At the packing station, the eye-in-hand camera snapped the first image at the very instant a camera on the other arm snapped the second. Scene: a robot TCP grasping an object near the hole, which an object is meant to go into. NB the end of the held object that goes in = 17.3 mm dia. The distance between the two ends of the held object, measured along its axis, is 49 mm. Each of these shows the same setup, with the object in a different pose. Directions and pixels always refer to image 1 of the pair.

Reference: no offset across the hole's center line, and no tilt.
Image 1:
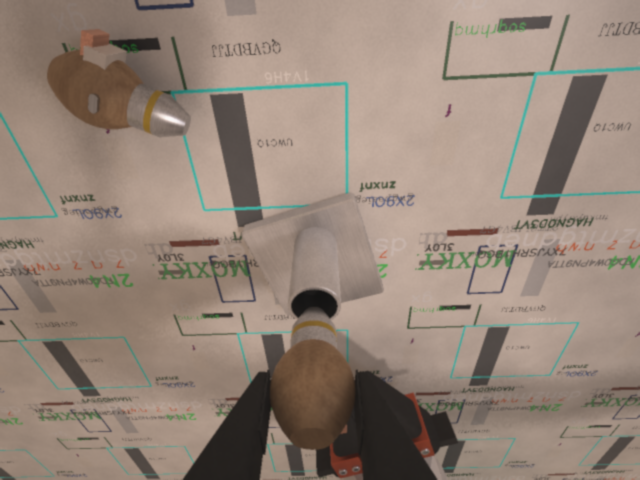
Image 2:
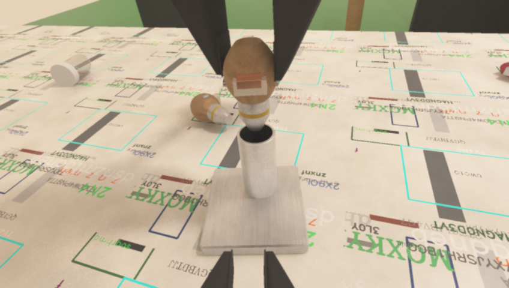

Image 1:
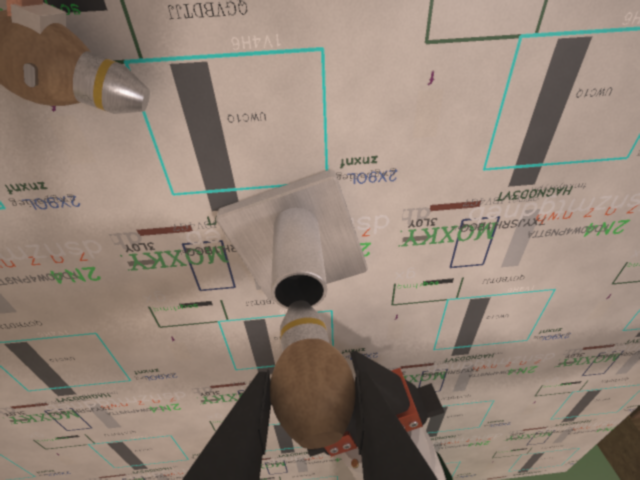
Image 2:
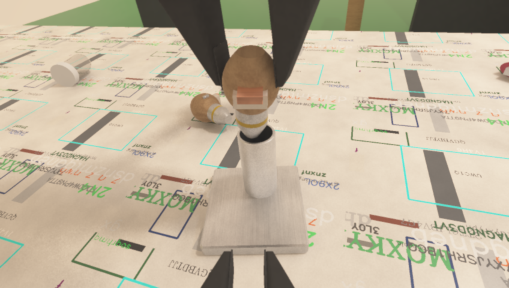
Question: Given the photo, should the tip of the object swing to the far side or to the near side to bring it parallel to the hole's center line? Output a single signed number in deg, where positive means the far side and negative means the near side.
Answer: 4
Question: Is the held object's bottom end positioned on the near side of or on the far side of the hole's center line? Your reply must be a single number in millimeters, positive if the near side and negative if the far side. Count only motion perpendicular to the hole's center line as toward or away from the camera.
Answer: -5.1
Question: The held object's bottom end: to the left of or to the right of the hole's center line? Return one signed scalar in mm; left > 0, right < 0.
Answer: 0.3
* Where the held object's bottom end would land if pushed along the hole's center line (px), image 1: (298, 301)
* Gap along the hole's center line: 3.2 mm

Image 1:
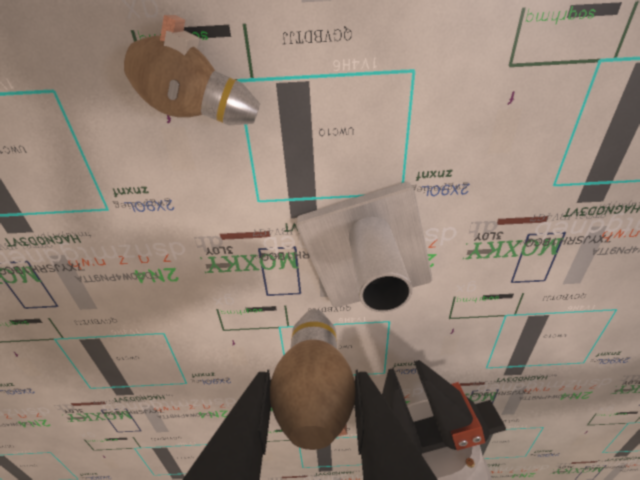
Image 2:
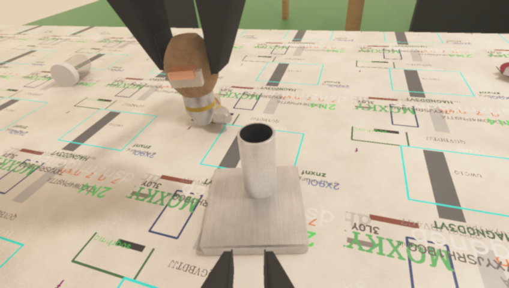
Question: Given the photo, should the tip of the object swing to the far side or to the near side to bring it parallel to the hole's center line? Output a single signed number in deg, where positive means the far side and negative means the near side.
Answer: -3
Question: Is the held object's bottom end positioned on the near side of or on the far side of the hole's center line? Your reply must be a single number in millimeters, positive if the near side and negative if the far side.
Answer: -1.1
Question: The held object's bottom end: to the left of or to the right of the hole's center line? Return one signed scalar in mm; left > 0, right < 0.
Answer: 30.6
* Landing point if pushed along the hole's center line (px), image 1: (314, 305)
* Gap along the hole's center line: 6.6 mm

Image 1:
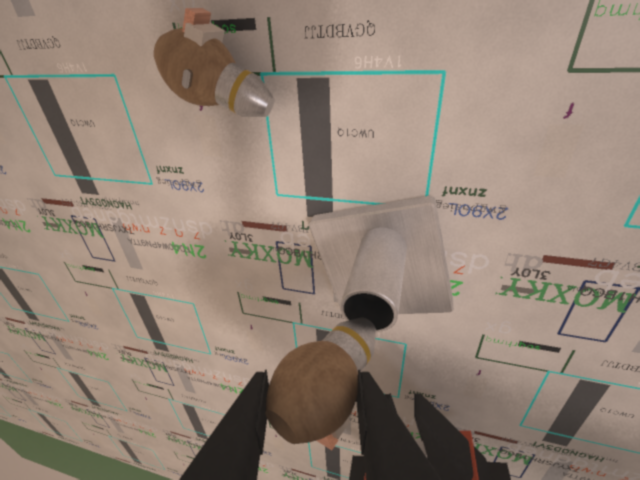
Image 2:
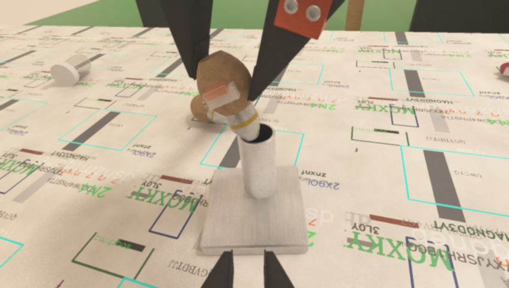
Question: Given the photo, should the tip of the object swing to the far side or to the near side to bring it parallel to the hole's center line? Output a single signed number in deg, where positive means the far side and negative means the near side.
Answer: 2
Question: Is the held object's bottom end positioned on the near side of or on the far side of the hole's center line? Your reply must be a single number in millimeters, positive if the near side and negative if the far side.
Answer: -6.0
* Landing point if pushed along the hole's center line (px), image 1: (367, 323)
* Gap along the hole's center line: 1.7 mm

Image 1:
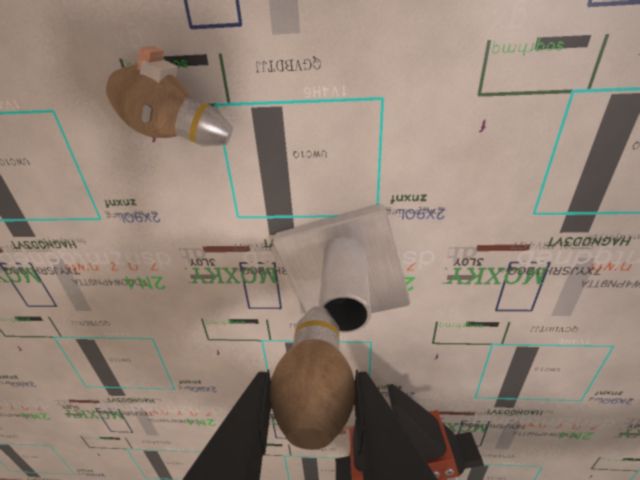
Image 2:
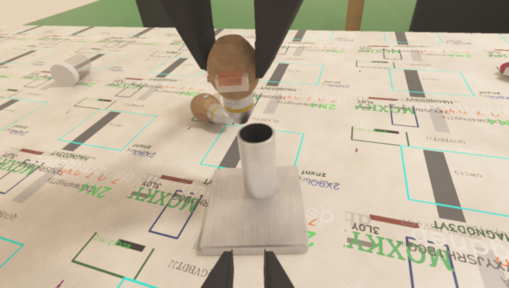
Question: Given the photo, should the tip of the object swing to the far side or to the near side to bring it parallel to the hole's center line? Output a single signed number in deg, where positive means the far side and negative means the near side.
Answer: 3
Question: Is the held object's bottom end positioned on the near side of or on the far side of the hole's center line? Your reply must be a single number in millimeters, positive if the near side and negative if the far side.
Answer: 4.1
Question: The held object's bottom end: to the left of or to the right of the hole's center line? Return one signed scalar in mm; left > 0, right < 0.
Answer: 10.7
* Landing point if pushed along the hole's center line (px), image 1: (319, 306)
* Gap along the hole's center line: 4.3 mm

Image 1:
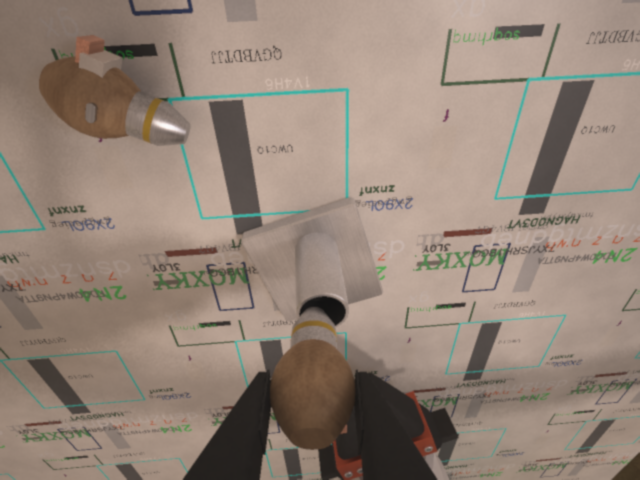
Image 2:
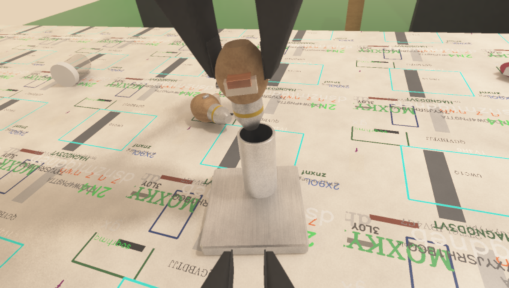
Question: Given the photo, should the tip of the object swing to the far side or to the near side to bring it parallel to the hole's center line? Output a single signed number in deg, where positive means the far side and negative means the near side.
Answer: 0
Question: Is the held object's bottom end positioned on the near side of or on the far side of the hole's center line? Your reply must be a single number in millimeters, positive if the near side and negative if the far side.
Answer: 2.4
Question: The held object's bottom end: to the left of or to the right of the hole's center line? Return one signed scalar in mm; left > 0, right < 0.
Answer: 3.5
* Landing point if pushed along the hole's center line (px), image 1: (313, 310)
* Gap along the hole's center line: 2.3 mm
